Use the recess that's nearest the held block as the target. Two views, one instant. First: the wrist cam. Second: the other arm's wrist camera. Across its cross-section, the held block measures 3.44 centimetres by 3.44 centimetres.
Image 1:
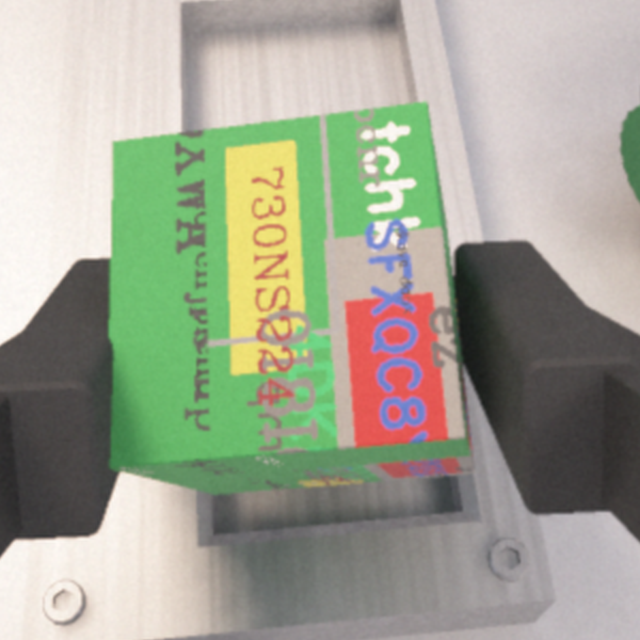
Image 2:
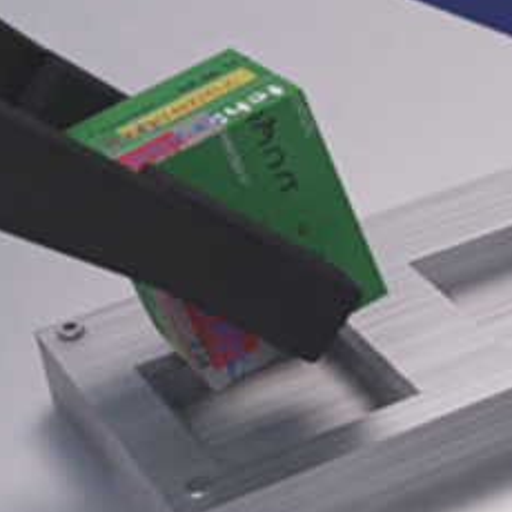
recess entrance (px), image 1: [327, 398]
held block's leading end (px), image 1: [334, 353]
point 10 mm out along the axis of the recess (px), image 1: [327, 372]
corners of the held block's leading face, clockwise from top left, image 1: [209, 246], [446, 220], [475, 473], [215, 494]
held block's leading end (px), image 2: [268, 310]
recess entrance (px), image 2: [275, 379]
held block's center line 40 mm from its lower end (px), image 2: [174, 112]
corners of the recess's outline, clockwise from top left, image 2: [147, 367], [317, 305], [406, 391], [227, 462]
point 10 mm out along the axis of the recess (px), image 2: [267, 334]
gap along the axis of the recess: 1.54 cm
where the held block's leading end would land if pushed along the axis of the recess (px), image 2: [279, 381]
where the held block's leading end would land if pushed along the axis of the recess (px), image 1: [333, 394]
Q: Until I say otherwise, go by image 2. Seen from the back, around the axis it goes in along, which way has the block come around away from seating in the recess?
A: Clockwise
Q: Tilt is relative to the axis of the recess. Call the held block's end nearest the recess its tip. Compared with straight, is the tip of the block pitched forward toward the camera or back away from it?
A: The tip is pitched forward toward the camera.
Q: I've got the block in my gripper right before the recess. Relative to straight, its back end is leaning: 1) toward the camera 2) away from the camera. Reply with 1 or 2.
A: 2
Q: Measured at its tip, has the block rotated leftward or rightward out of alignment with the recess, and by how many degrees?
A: Rightward, 14°
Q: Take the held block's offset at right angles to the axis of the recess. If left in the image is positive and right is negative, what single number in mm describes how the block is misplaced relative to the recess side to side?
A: -0.7 mm
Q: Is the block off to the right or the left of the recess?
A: It's off to the right.
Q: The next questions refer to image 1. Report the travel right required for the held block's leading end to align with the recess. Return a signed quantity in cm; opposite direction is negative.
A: -0.09
